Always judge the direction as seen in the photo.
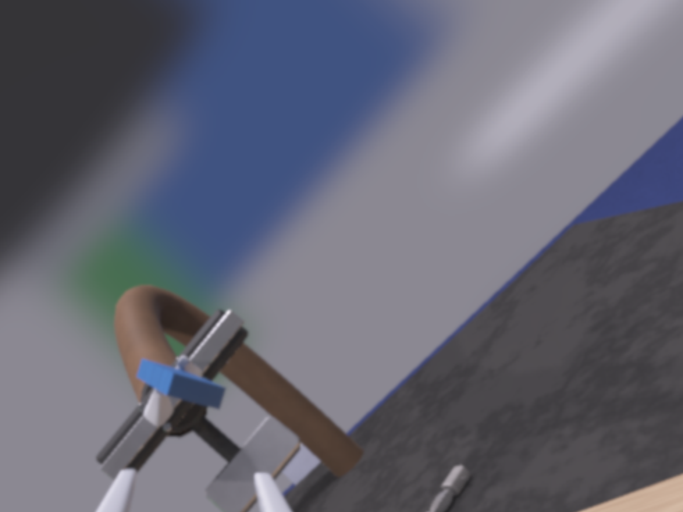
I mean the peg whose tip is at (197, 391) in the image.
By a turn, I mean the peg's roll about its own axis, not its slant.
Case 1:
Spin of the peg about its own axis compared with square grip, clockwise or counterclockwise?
counterclockwise
